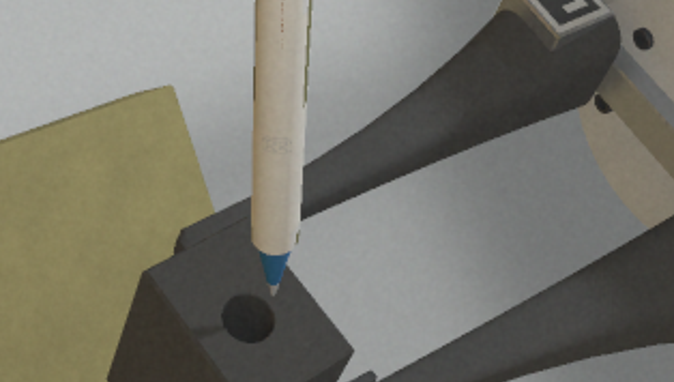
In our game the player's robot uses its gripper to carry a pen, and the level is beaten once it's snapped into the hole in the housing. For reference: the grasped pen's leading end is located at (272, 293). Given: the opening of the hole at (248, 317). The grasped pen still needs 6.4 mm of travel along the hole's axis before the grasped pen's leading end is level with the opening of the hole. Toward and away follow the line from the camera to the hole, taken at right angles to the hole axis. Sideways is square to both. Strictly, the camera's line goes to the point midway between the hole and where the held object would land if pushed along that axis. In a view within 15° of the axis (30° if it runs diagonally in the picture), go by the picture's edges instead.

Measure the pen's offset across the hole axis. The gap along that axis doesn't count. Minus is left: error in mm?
2 mm
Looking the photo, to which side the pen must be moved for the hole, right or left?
Left
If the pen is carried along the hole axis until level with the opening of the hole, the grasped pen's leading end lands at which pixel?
(263, 313)
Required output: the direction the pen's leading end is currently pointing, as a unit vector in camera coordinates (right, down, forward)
[-0.01, 0.74, 0.67]
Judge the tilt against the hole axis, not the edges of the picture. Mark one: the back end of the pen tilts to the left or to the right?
left
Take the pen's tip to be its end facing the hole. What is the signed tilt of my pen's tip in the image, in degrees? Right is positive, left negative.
12°
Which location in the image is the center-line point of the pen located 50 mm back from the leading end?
(280, 95)
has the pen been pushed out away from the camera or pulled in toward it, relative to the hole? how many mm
pushed out away from the camera, 2 mm
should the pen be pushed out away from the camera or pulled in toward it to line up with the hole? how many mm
pulled in toward the camera, 2 mm
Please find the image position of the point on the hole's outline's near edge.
(238, 339)
